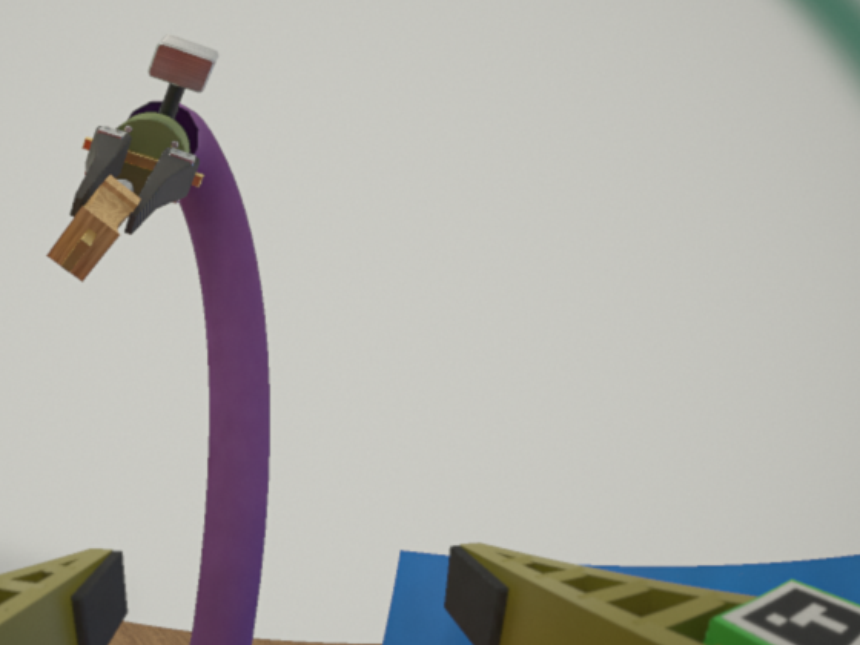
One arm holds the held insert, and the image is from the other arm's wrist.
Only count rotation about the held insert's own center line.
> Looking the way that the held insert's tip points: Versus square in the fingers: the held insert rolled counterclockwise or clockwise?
counterclockwise

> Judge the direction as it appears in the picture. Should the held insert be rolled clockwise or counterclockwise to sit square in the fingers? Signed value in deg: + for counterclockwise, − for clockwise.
21

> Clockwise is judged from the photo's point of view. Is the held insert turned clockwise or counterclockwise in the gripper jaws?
clockwise

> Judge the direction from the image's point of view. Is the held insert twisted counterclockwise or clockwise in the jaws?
clockwise
